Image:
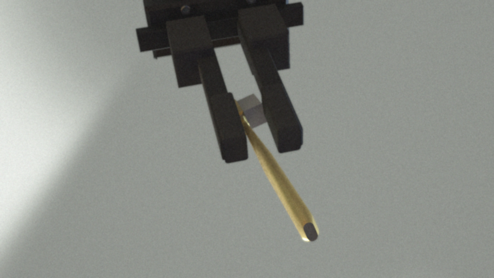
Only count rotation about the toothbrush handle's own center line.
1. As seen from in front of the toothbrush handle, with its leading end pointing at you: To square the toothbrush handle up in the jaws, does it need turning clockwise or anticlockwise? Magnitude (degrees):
15 deg clockwise
